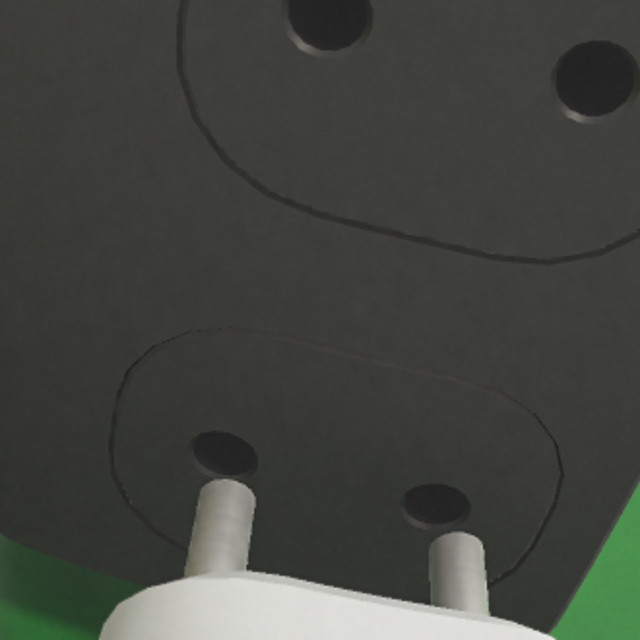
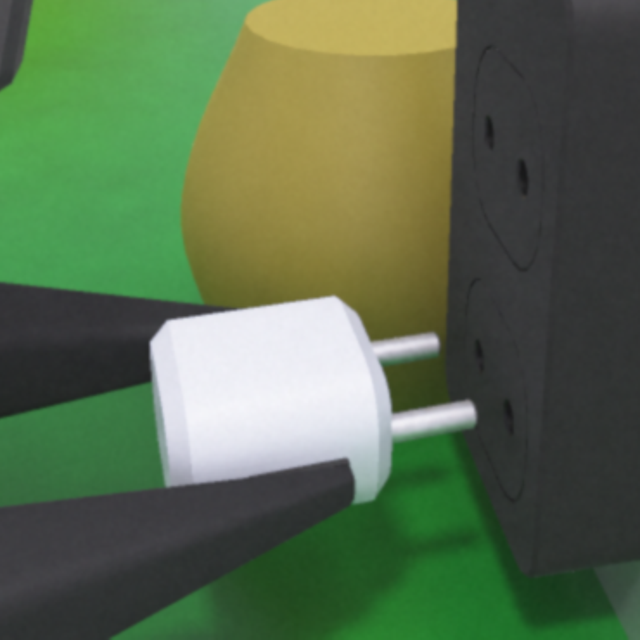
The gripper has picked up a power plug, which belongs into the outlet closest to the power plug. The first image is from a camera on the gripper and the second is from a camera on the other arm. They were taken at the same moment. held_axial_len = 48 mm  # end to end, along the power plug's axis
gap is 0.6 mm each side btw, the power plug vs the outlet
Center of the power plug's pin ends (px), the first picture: (344, 521)
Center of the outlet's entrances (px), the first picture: (329, 484)
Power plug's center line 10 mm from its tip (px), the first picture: (339, 618)
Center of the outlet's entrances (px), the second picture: (493, 385)
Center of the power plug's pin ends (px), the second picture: (454, 377)
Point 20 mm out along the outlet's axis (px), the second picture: (379, 399)
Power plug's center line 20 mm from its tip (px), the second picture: (339, 397)
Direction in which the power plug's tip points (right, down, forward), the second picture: [0.94, -0.09, 0.33]
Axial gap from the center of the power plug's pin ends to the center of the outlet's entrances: 7 mm
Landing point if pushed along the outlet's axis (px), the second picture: (496, 372)
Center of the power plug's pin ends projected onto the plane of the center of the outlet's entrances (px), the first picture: (354, 461)
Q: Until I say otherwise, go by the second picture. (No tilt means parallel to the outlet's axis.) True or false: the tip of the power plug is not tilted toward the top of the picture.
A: False
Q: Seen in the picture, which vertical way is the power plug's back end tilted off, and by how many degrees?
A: Down, 3°
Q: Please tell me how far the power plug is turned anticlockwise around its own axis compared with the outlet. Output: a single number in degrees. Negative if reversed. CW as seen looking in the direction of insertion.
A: -5
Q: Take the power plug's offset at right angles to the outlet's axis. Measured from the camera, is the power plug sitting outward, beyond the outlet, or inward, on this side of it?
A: Inward
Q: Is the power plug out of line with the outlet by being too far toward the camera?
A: Yes
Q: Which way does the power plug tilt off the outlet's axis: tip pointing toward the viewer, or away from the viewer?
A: Away
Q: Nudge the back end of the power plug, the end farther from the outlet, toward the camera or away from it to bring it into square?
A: Away from it
